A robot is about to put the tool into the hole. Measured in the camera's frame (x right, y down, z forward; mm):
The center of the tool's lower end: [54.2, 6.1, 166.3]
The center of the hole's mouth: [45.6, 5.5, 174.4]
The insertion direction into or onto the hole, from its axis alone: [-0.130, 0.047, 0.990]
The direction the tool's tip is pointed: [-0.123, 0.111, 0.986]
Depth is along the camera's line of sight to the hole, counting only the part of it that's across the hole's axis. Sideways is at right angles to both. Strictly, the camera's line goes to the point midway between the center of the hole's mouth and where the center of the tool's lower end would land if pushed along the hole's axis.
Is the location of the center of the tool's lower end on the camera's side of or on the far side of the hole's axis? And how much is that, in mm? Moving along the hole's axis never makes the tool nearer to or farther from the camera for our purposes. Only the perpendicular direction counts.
far side, 7.4 mm

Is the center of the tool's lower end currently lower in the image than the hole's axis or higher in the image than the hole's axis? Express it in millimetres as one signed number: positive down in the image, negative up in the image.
+1.2

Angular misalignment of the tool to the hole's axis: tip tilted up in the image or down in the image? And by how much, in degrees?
down, 4°

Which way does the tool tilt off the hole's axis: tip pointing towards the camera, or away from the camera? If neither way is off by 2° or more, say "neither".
neither
